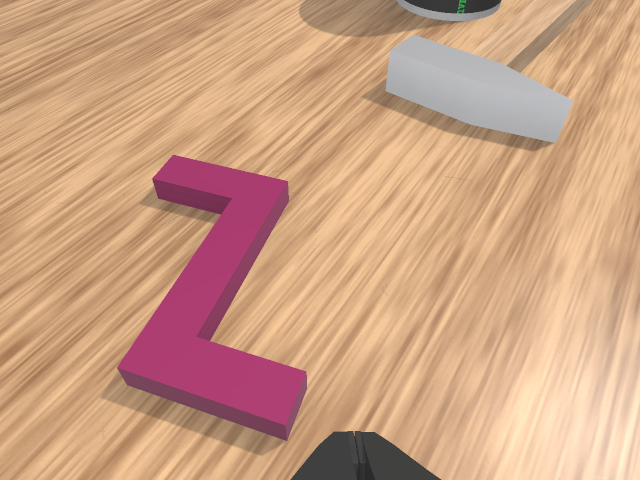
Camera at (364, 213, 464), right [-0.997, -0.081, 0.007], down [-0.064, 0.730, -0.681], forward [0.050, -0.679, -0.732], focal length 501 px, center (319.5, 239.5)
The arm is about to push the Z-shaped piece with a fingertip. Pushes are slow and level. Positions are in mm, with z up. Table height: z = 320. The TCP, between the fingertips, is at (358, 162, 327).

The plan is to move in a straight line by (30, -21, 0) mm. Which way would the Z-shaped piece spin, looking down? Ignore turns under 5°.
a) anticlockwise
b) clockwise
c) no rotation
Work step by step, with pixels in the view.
The push goes from (353, 451) to (255, 372).
In the view, it goes mostly left.
The center of mass is at (218, 269).
The push's line passes below the center of mass.
Pushing left, below the center of mass, turns it clockwise.
Answer: b
